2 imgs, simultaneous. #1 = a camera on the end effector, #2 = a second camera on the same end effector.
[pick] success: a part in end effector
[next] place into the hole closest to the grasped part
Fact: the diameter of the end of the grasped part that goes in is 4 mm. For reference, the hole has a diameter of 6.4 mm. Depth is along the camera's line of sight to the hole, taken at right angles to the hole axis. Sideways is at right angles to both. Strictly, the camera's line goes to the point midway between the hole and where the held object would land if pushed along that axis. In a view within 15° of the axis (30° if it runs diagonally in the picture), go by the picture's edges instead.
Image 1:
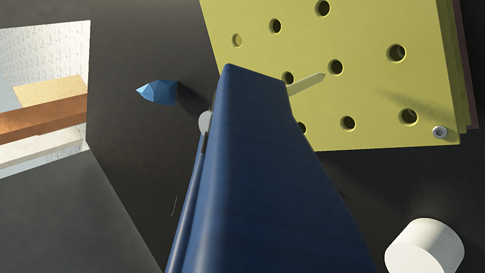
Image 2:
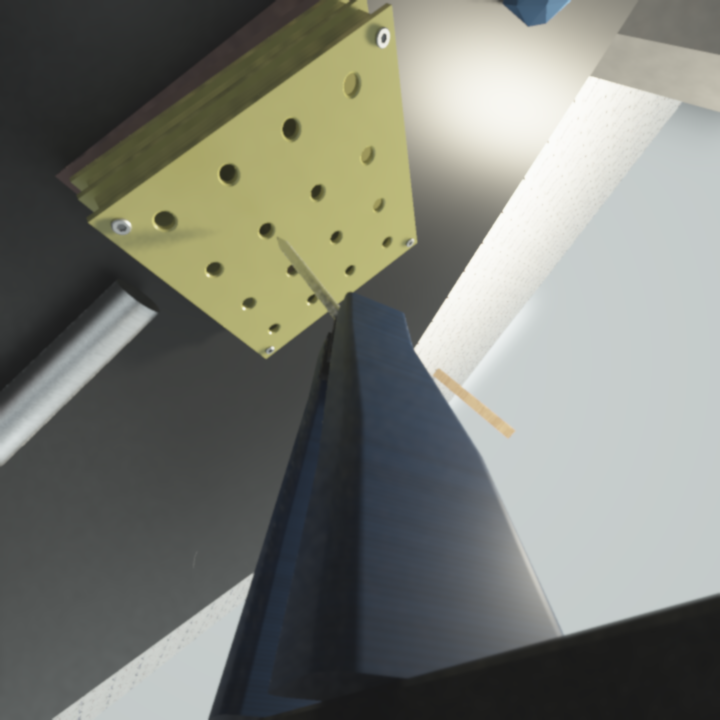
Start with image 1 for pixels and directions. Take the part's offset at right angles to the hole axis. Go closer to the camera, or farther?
Closer.
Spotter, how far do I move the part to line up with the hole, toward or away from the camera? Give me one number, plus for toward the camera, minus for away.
+1.6 mm
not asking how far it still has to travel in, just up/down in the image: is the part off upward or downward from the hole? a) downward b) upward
a
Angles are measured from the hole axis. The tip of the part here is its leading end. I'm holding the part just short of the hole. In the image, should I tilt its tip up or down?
Down
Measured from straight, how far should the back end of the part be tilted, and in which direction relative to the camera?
2°, away from the camera
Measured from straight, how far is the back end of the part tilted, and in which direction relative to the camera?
2°, toward the camera
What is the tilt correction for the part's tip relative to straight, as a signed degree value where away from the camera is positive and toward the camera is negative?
-2°
